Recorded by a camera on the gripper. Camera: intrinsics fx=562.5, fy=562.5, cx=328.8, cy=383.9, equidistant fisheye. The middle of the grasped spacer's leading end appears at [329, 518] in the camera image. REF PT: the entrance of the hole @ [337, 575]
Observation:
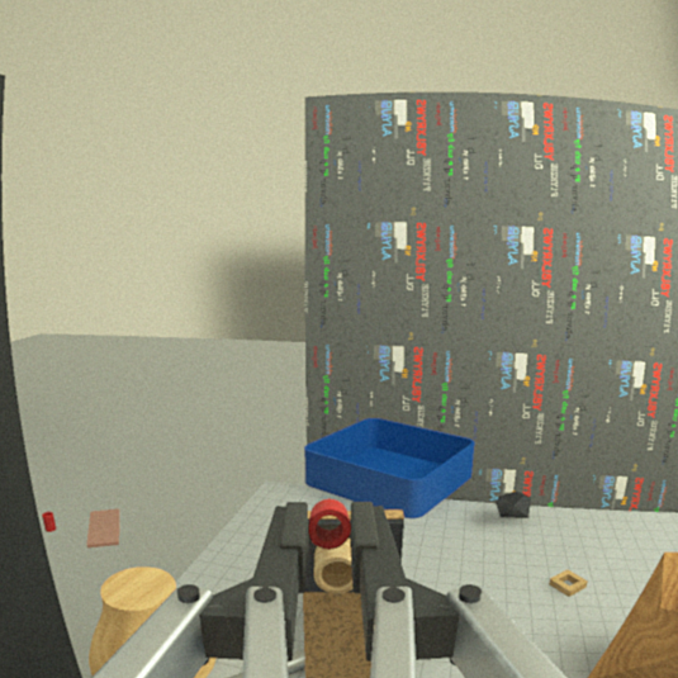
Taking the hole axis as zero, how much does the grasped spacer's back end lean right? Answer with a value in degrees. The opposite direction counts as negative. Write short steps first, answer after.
Leading end at [329, 518]
10 mm back along its center line: [329, 524]
If it were straight, that would be at [329, 535]
The difference has a component of 0.3 px right
At about 3.72 px/mm, that's 0.3 / 3.72 = 0.1 mm
Its back end leans asin(0.1 / 10) = 1° that way, so its leading end points left
Final answer: 1
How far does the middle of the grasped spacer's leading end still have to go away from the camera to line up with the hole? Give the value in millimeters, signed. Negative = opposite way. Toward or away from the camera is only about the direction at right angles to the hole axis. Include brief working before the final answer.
Leading end at [329, 518], hole at [337, 575]
Gap along the axis ≈ 35.6 mm
Pushed straight in, it lands at [329, 469]
Its miss has a component of 106.9 px toward the camera
Scale that way ≈ 2.41 px/mm
Offset = 106.9 / 2.41 = 44.4 mm
Final answer: 44.4
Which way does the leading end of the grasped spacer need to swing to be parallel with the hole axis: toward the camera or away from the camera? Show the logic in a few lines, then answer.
If it were straight, the grasped spacer would be seen about 28° from end-on
It's seen about 11° from end-on
Its back end leans 28 - 11 = 17° toward the camera, so its leading end points away from the camera
Final answer: toward
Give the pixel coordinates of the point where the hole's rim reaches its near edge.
[337, 562]
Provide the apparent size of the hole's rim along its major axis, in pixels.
32 px
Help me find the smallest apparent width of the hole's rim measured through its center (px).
26 px
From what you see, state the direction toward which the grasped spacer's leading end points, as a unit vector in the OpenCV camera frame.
[0.00, 0.05, 1.00]
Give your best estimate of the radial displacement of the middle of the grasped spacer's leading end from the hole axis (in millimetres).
44.4 mm
